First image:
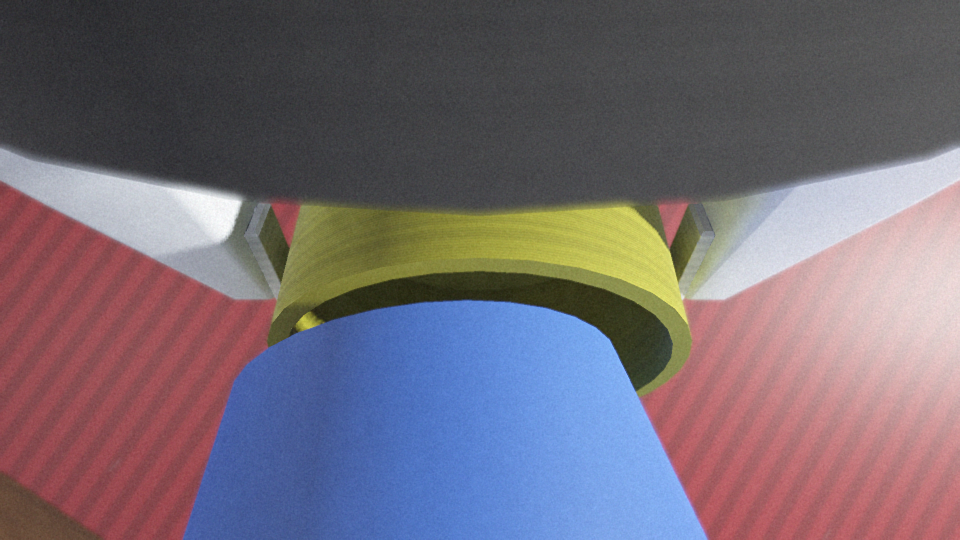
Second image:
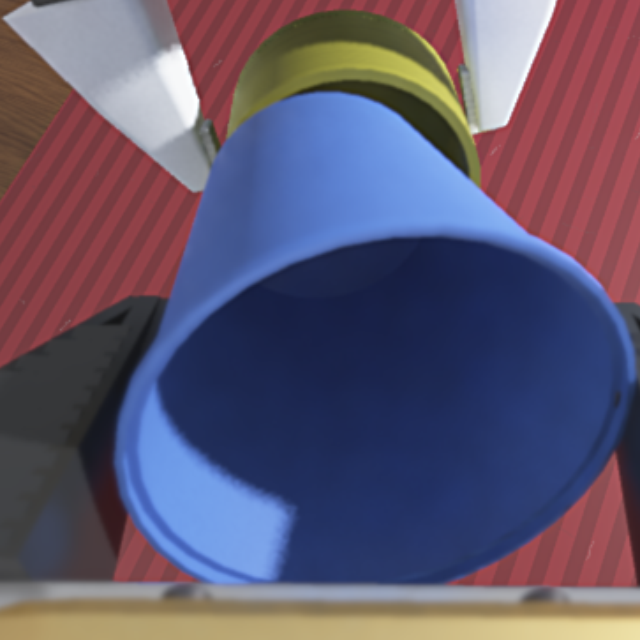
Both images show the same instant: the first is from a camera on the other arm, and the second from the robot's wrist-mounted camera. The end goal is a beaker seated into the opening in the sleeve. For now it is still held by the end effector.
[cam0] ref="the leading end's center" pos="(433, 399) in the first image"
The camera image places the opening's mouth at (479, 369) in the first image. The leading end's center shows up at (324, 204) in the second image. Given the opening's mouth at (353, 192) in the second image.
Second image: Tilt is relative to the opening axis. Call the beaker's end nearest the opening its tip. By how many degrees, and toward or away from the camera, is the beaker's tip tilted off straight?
4 degrees, away from the camera.
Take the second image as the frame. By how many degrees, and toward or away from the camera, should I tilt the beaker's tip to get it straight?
4 degrees, toward the camera.
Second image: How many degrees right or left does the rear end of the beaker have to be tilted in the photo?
7° left.
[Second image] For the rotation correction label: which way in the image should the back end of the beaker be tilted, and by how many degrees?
Left, 7°
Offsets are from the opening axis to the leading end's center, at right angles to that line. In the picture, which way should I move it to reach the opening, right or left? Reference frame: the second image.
right
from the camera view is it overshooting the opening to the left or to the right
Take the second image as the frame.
to the left
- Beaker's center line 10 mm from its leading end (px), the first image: (440, 480)
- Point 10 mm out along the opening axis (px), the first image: (479, 444)
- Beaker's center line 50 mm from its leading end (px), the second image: (367, 360)
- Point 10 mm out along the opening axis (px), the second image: (355, 218)
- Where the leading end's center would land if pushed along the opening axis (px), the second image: (324, 192)
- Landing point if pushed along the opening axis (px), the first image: (435, 365)
